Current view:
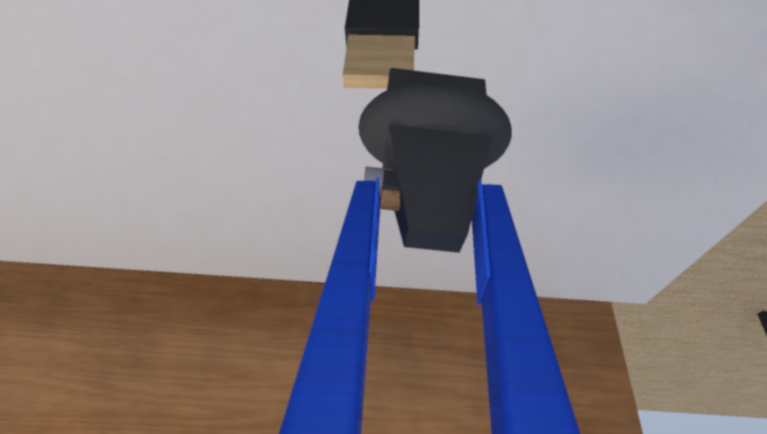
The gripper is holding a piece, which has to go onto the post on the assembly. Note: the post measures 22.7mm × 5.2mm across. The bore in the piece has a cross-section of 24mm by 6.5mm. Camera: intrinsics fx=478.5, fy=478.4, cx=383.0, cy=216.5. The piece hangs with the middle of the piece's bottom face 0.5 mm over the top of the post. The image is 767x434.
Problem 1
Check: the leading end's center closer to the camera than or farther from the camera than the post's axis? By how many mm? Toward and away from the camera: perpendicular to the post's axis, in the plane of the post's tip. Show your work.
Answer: Leading end at [434, 88], post at [377, 84]
Gap along the axis ≈ 0.5 mm
Pushed straight on, it lands at [434, 87]
Its miss has a component of 1.2 px farther from the camera
Scale that way ≈ 2.51 px/mm
Offset = 1.2 / 2.51 = 0.5 mm
Answer: farther, 0.5 mm

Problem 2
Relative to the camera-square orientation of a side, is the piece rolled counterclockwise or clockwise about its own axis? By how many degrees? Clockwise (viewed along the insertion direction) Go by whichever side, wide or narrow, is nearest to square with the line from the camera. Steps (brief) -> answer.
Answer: Across its leading end, its midline runs from [387, 82] to [480, 94]
Square to the camera, that would run from [387, 90] to [482, 86]
So it's rolled about 11° clockwise
Answer: clockwise, 11°

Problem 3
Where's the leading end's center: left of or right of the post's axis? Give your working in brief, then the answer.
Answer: Leading end at [434, 88], post at [377, 84]
Gap along the axis ≈ 0.5 mm
Pushed straight on, it lands at [434, 87]
Its miss has a component of 56.5 px right
Scale that way ≈ 3.15 px/mm
Offset = 56.5 / 3.15 = 17.9 mm
Answer: right

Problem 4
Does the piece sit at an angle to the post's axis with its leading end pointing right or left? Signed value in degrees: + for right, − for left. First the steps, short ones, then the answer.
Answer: Leading end at [434, 88]
50 mm back along its center line: [434, 217]
If it were straight, that would be at [436, 217]
The difference has a component of 1.7 px left
At about 3.91 px/mm, that's 1.7 / 3.91 = 0.4 mm
Its tail end leans asin(0.4 / 50) = 0° that way
Answer: 0

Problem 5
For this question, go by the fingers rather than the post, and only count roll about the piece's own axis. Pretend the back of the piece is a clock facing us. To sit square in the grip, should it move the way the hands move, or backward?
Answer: It should move backward, 6°.

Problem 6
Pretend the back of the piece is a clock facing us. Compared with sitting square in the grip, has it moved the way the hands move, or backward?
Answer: It has moved the way the hands move, 6°.

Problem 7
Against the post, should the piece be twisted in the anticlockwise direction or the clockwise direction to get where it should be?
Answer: anticlockwise

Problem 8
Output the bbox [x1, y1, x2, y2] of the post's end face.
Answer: [346, 80, 409, 88]

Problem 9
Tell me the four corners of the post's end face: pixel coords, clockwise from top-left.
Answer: [346, 80], [409, 82], [409, 88], [346, 87]

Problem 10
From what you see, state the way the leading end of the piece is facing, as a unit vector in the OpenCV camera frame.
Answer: [0.06, -0.82, 0.57]

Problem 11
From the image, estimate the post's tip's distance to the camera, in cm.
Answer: 15.8 cm
